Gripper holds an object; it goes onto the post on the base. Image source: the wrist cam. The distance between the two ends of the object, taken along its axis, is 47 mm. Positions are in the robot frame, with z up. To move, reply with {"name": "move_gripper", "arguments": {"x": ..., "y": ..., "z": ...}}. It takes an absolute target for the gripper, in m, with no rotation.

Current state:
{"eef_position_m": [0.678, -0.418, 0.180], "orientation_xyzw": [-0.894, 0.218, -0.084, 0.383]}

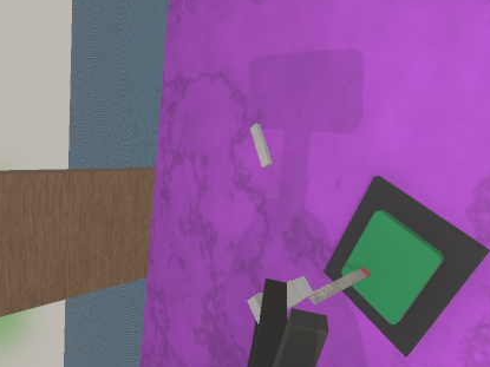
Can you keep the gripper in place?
{"name": "move_gripper", "arguments": {"x": 0.678, "y": -0.418, "z": 0.180}}
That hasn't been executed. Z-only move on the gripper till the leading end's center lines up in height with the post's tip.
{"name": "move_gripper", "arguments": {"x": 0.678, "y": -0.418, "z": 0.179}}
